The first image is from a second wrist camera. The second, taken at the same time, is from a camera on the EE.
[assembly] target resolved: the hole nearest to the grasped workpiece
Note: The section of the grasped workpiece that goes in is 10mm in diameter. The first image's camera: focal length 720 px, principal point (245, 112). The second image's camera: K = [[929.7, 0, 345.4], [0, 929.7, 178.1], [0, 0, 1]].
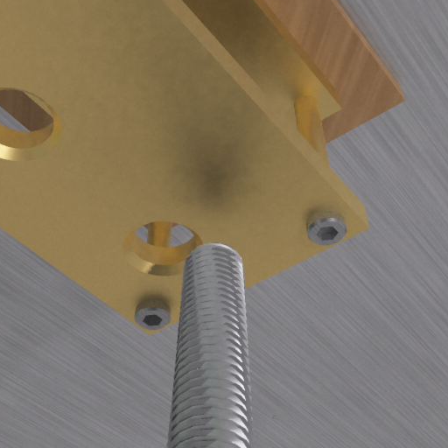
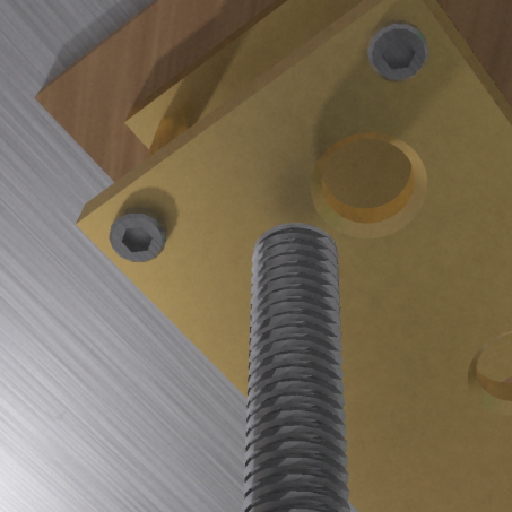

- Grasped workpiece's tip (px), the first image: (214, 267)
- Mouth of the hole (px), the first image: (163, 249)
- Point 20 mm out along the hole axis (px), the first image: (155, 349)
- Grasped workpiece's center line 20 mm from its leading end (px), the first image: (212, 344)
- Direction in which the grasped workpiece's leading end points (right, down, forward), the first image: [-0.03, -0.32, 0.95]
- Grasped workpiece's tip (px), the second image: (295, 249)
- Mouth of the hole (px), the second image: (369, 186)
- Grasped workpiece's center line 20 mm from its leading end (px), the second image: (295, 399)
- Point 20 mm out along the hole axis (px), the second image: (381, 270)
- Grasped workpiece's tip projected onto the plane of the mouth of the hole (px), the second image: (296, 218)
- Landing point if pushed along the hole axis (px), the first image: (214, 232)
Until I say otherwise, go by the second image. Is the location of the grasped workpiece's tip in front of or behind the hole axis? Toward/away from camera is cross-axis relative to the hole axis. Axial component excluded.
Behind
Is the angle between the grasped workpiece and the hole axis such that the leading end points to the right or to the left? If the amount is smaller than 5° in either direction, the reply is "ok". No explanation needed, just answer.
ok
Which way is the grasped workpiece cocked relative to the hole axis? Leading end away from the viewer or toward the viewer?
Toward
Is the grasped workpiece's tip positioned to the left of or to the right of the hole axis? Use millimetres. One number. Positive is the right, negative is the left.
-9.1
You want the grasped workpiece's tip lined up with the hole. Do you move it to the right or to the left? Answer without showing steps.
Right
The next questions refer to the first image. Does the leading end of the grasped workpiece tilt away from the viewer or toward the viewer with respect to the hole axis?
Away
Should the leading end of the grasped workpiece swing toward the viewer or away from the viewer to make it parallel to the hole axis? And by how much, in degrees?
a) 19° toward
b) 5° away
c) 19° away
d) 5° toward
a
